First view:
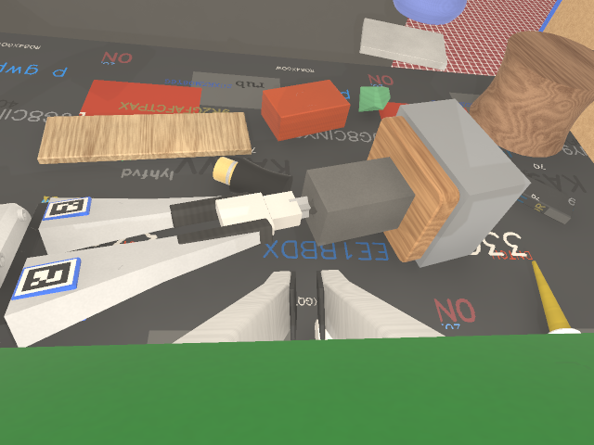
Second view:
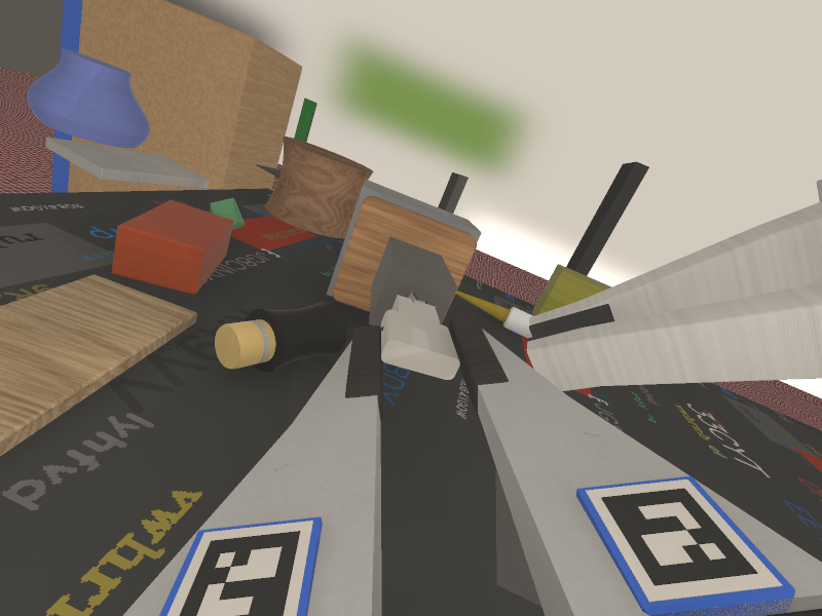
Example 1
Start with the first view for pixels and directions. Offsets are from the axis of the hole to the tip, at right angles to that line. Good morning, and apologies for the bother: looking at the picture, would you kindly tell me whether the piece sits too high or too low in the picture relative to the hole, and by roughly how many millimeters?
Too high, by 1.6 mm
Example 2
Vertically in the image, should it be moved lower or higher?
Lower
